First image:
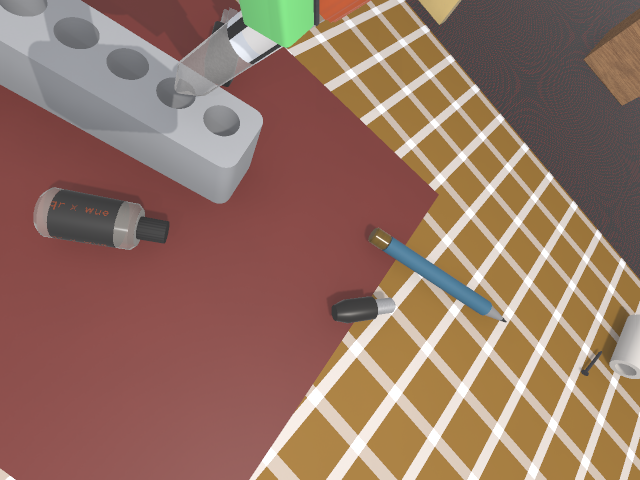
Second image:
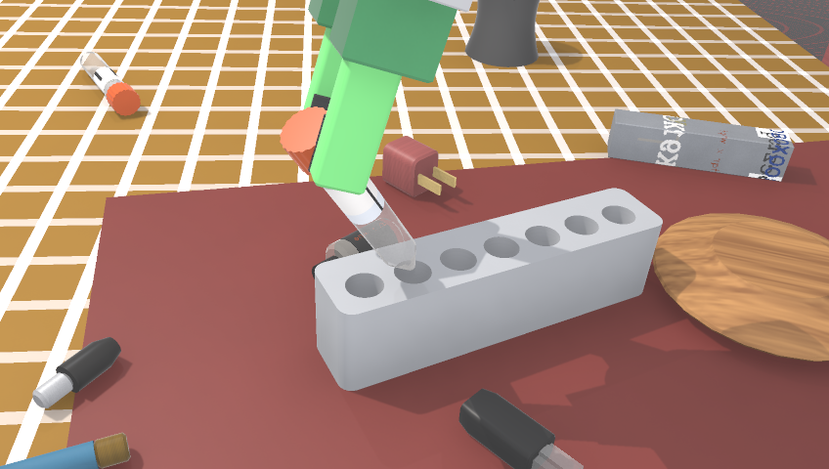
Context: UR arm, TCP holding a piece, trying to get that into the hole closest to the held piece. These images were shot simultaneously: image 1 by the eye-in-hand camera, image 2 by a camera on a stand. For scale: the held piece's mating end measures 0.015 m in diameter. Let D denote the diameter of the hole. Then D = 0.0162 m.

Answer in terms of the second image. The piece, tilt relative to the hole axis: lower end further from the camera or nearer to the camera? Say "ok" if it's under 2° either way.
further
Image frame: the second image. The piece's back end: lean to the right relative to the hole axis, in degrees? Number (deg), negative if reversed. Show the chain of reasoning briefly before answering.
Lower end at (411, 266)
50 mm back along its center line: (361, 201)
If it were straight, that would be at (417, 162)
The difference has a component of 52.6 px to the left
At about 2.67 px/mm, that's 52.6 / 2.67 = 19.7 mm
Its back end leans asin(19.7 / 50) = 23° that way, so its lower end points to the right
Final answer: -23
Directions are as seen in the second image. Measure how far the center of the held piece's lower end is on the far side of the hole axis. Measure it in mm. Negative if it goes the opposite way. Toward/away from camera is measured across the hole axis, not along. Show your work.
The second image: lower end at (411, 266), hole at (412, 271)
The first image: lower end at (178, 89), hole at (176, 93)
Let g be the gap along the axis, d the offset away from the second image's camera, and s the offset to the right in the second image
s ≈ -0.9 mm
In the second image it looks 2.2 mm out along the axis: 0.79 g + 0.62 d = 2.2
In the first image it looks 1.0 mm across the axis (right is positive): -0.9 d - 0.44 s = 1.0
Solving: g = 3.3 mm, d = -0.7 mm
Final answer: -0.7
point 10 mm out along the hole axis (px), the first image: (174, 76)
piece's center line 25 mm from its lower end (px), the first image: (211, 65)
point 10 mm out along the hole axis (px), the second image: (414, 252)
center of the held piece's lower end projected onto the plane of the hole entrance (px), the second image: (410, 272)
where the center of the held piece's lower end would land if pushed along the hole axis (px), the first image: (178, 94)
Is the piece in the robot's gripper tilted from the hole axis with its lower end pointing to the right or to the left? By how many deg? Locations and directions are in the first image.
left, 30°
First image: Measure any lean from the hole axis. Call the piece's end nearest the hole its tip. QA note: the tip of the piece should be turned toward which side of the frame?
Right
